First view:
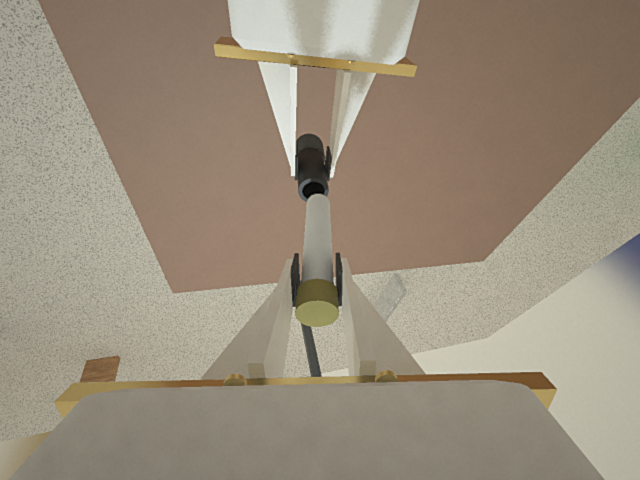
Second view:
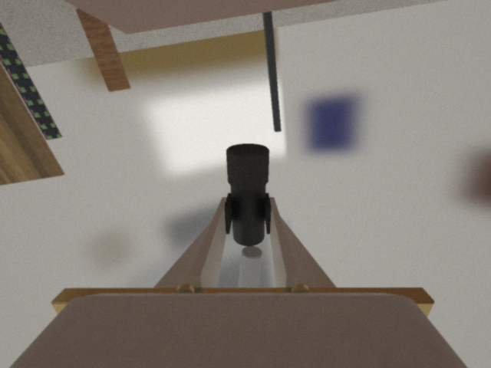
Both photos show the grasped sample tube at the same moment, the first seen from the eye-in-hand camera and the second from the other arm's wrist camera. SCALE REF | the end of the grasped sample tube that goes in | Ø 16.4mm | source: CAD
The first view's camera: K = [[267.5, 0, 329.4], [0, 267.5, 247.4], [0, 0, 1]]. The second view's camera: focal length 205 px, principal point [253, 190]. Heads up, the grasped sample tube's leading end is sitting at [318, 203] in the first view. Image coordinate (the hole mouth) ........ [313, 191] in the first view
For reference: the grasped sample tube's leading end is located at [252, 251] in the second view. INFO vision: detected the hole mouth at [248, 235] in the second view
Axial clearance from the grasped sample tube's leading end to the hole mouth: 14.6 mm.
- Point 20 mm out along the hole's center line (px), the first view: [315, 208]
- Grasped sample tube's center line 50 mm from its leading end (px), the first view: [317, 248]
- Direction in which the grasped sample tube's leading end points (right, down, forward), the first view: [-0.03, -0.65, 0.76]
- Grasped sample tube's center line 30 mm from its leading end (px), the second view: [248, 283]
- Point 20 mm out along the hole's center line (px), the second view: [249, 256]
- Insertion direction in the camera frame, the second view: [0.00, -0.90, -0.44]
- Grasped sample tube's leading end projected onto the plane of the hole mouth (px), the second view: [252, 235]
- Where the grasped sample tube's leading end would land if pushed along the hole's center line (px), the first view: [316, 190]
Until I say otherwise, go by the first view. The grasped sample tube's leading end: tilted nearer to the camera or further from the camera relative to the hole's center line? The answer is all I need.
Further
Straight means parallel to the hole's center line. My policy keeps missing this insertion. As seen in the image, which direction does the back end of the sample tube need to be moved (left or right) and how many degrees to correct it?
Right, 4.0 degrees
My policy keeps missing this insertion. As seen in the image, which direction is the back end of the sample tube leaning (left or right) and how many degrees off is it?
Left, 4.0 degrees
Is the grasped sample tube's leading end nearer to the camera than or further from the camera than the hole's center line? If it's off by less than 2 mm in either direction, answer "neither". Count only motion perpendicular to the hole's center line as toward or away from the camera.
neither
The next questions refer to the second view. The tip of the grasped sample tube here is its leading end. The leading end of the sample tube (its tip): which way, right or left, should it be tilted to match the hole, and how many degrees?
Left, 5.5°
